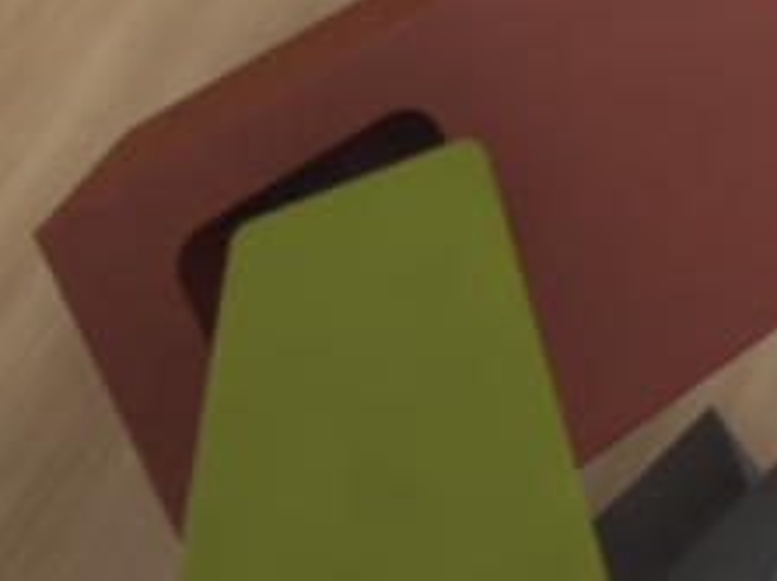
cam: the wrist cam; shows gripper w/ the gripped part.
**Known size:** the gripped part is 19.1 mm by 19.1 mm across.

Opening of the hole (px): (357, 293)
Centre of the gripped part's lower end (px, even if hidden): (388, 294)
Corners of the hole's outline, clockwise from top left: (161, 248), (422, 92), (545, 337), (288, 509)
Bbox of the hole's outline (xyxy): [161, 92, 545, 509]
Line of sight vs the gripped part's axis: 25°
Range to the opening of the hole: 12.7 cm
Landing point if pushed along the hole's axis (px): (389, 274)
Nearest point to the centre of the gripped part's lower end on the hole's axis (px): (354, 315)
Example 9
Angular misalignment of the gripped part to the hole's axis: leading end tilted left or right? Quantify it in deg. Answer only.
Left, 4°
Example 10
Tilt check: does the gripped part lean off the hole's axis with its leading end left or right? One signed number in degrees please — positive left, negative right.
4
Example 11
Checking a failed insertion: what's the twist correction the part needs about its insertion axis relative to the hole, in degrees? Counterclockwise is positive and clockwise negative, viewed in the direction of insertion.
11°
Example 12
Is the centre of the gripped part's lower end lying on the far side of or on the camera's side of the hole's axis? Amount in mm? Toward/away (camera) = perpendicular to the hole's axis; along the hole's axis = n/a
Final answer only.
Camera's side, 1 mm
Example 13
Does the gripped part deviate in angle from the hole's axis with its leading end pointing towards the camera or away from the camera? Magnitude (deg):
Towards, 7°
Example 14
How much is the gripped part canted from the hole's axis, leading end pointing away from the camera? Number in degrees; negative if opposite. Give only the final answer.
-7
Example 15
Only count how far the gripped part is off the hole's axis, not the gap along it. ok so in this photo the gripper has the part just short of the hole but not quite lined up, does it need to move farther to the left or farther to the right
farther to the left
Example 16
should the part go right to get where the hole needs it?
no
